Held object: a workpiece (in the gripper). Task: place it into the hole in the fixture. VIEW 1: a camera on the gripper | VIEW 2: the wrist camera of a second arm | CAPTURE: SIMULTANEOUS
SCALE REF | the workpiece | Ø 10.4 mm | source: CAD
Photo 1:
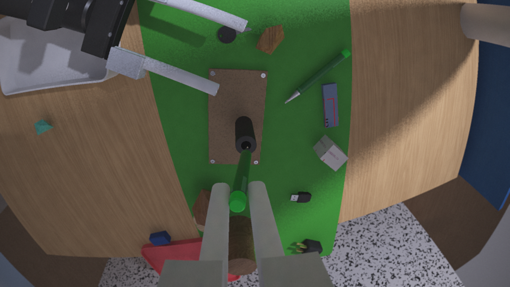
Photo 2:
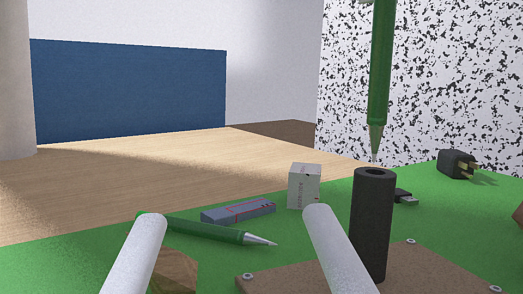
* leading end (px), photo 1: (247, 147)
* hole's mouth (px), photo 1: (246, 145)
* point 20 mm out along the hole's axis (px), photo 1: (247, 154)
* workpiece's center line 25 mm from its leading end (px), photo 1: (245, 155)
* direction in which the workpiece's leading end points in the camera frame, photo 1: [0.03, -0.30, 0.95]
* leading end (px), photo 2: (373, 162)
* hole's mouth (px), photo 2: (375, 171)
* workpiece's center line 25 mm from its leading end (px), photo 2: (376, 118)
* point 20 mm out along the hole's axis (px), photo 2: (379, 136)
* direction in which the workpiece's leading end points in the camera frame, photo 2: [0.04, 0.93, 0.37]
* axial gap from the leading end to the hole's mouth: 5.2 mm
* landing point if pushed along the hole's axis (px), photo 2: (372, 171)
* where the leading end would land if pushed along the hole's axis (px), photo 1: (247, 145)

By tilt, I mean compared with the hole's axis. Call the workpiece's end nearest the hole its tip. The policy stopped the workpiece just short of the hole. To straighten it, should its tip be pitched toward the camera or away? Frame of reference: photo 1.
Its tip should be pitched toward the camera.

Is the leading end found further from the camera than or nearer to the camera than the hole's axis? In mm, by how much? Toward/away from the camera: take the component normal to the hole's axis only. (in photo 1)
nearer, 0.6 mm

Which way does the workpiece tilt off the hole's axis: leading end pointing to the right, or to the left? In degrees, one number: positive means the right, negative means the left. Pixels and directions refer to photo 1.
6

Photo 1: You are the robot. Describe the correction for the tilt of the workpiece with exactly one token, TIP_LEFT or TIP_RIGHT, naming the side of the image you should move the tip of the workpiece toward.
TIP_LEFT
